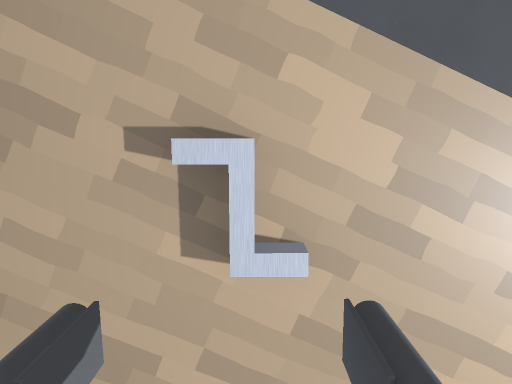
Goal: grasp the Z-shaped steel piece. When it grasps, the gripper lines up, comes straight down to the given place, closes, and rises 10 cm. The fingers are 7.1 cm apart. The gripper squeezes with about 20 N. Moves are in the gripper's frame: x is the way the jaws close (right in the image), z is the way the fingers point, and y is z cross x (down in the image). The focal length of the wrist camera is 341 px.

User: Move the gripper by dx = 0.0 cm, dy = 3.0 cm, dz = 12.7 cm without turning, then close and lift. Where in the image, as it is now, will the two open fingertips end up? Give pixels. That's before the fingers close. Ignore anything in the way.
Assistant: (188, 268) and (293, 268)

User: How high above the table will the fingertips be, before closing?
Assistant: 0.6 cm

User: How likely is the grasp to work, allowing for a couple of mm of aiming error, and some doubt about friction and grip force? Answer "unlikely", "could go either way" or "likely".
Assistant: unlikely
